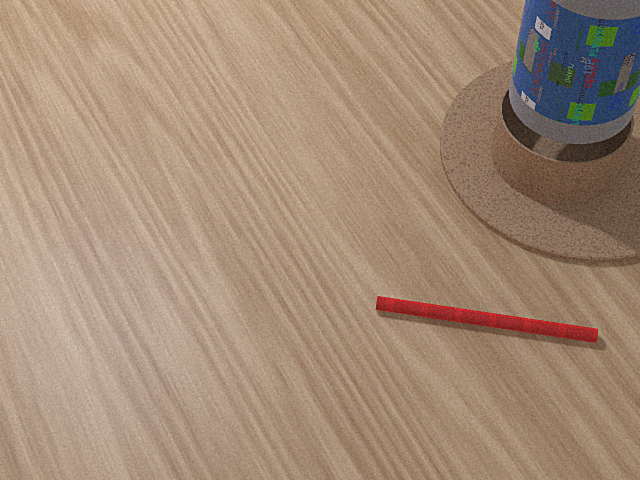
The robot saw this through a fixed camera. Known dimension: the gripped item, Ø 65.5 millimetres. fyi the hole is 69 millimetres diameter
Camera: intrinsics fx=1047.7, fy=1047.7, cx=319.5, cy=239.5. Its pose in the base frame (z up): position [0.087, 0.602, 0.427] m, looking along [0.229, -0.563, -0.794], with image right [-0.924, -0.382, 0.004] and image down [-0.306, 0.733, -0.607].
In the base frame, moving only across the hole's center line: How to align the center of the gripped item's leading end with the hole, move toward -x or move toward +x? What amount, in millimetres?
+x, 0.3 mm
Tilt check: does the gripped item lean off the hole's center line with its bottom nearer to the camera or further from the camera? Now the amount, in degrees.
further, 2.5°
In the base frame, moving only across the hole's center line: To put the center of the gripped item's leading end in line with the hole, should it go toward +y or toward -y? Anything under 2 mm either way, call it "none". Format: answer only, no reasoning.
none
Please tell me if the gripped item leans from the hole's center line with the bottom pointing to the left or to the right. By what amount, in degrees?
right, 0.6°
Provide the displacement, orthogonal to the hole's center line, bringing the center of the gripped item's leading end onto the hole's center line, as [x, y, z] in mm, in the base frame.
[0.3, -0.1, 0.0]
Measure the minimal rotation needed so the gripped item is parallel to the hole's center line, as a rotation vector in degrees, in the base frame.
[2, 0, 0]
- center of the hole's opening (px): (566,113)
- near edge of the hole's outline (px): (553,159)
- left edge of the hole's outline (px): (503,99)
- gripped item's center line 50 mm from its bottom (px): (588,29)
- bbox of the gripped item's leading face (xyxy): [512, 57, 629, 143]
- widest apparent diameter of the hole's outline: 131 px
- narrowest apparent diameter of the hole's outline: 90 px
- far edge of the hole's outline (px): (577,71)
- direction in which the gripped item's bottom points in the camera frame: [0.02, 0.58, 0.82]
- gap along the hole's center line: 11.2 mm
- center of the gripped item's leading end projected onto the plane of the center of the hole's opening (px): (566,114)
